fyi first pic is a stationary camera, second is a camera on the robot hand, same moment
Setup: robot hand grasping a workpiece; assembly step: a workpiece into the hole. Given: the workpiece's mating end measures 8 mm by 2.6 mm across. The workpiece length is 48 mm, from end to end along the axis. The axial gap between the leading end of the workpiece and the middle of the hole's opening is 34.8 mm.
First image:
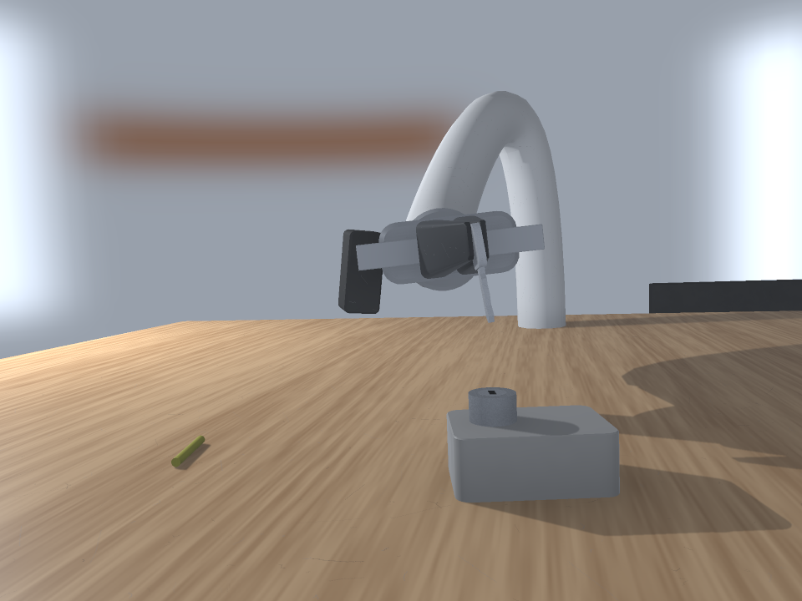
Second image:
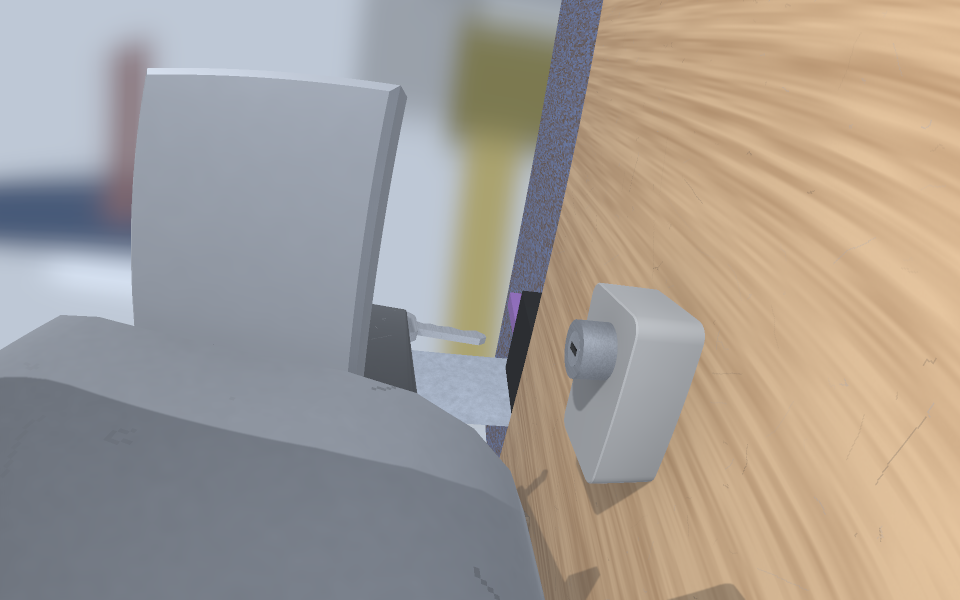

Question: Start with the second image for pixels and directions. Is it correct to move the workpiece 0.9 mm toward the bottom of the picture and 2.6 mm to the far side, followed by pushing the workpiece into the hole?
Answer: Not yet. That move goes the wrong way. Tilt the workpiece's rear end 4° toward the bottom of the picture and 11° to the far side, pivoting on its leading end. Shift the workpiece 0.9 mm toward the bottom of the picture and 2.6 mm to the near side. Then guide it straight in.
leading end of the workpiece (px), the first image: (491, 322)
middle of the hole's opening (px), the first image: (492, 392)
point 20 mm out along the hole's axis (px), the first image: (491, 352)
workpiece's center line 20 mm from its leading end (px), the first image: (483, 281)
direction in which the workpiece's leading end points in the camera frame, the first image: [0.18, 0.98, -0.07]
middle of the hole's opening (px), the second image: (573, 348)
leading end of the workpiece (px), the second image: (484, 339)
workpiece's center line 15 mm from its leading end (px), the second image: (446, 332)
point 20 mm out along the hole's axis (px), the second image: (523, 344)
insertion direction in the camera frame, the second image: [0.99, 0.10, 0.10]
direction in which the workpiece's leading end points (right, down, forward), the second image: [0.94, 0.18, 0.28]
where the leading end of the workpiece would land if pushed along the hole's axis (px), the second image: (571, 346)
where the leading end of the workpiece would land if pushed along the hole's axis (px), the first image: (493, 393)
